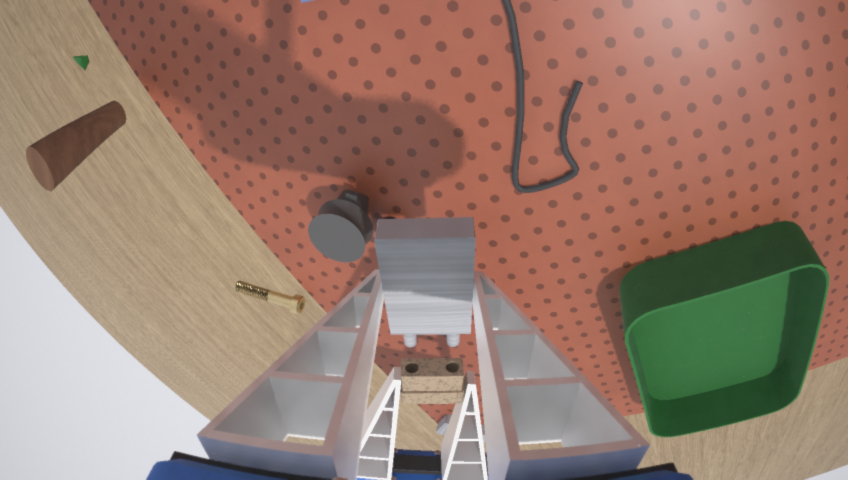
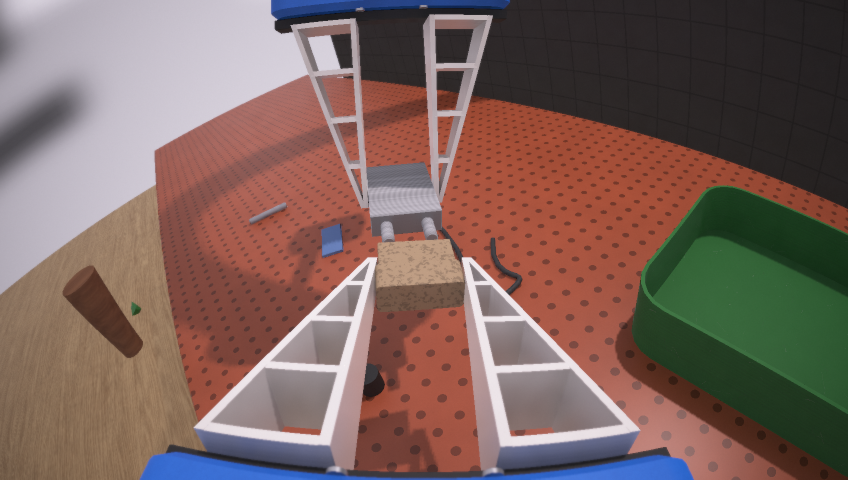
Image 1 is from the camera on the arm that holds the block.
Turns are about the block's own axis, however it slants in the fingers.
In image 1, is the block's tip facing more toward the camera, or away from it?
Away
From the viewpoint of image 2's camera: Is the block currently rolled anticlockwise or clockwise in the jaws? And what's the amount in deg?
0°
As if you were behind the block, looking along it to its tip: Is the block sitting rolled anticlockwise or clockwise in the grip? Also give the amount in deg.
0°
